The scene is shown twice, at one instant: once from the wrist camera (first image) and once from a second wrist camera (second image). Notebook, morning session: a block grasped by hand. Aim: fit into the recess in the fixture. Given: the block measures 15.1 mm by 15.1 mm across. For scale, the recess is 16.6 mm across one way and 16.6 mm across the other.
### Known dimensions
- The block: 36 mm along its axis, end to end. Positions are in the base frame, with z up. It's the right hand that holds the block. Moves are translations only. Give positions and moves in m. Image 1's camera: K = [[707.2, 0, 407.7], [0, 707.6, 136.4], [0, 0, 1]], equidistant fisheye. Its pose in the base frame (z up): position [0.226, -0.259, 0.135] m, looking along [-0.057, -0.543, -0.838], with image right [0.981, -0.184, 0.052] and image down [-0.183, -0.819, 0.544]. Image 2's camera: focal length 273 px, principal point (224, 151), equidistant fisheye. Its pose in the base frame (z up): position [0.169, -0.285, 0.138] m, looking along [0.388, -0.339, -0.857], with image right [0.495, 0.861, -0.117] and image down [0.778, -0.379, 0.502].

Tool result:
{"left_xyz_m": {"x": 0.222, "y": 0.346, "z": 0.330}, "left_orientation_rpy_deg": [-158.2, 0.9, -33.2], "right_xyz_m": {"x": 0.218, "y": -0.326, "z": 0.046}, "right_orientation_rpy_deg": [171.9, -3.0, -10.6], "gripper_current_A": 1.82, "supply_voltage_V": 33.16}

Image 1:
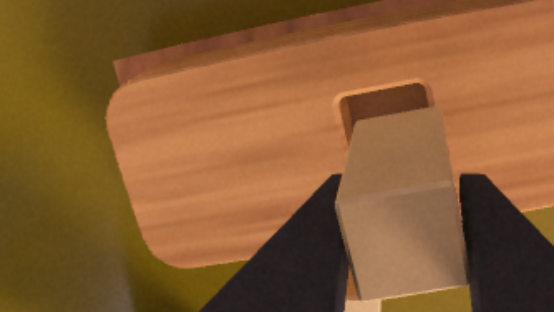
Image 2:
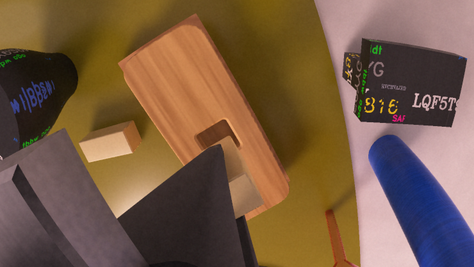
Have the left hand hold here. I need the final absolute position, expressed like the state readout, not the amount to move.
{"x": 0.222, "y": 0.346, "z": 0.330}

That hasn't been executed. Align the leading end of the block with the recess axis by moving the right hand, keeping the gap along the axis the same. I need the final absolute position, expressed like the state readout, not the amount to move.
{"x": 0.215, "y": -0.325, "z": 0.046}

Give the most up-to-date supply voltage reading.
33.16 V
